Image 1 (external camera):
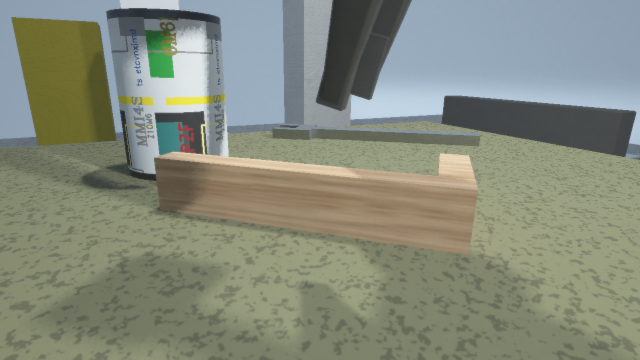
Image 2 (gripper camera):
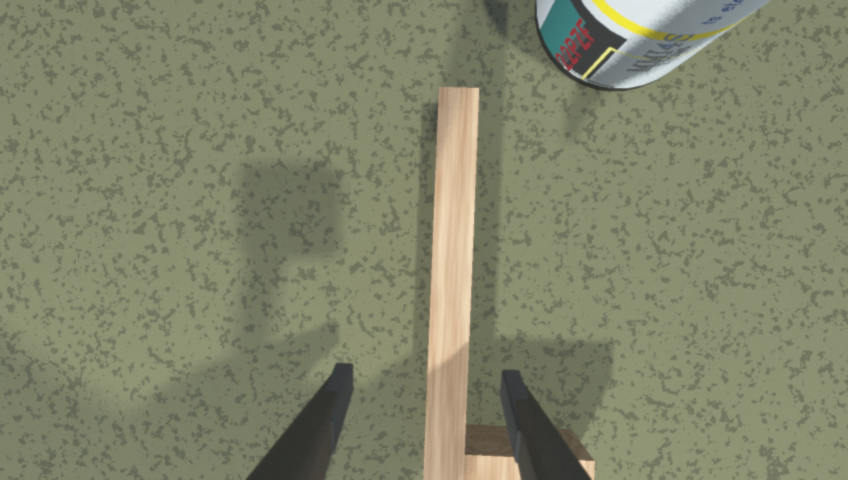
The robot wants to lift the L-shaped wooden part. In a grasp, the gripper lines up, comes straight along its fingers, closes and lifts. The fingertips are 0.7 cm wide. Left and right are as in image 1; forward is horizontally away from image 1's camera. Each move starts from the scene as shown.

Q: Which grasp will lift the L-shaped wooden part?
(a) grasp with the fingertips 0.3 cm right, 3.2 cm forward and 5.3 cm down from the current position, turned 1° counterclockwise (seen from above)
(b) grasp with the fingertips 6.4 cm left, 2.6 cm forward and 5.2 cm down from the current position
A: (b)

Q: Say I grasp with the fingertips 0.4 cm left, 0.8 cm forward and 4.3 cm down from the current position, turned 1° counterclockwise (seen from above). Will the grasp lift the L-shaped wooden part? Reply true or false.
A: true

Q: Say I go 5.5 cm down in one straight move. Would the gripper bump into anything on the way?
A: No.

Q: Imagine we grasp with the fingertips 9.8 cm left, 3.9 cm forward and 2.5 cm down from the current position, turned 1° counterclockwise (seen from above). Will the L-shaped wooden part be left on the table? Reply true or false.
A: true

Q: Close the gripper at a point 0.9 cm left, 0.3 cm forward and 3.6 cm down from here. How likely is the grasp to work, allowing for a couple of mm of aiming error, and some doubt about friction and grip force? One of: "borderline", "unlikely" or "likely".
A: borderline

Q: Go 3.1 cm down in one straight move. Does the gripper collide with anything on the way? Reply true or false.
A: false
